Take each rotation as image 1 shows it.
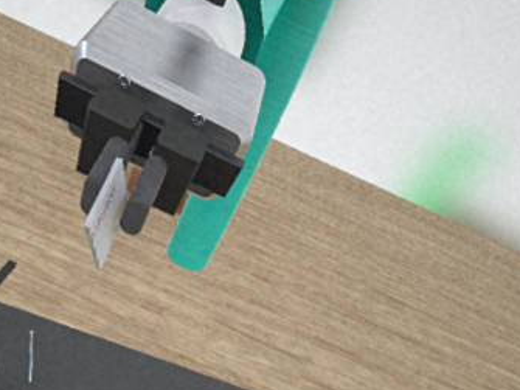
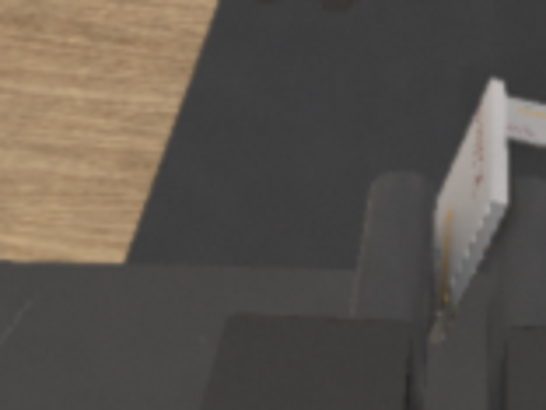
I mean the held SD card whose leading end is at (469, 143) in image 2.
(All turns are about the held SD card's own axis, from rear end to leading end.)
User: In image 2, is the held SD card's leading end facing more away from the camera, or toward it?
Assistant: Away
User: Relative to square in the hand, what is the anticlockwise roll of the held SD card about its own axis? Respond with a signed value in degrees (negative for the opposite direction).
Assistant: +19
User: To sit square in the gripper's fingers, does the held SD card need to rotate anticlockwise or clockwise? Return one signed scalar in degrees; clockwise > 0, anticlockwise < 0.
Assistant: +19
